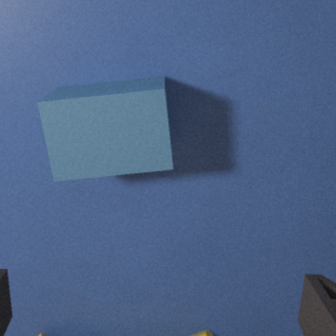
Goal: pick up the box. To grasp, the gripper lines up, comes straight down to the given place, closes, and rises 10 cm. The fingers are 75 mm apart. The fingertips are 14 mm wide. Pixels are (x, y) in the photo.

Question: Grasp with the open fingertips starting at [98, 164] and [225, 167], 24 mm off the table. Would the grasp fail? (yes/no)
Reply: yes
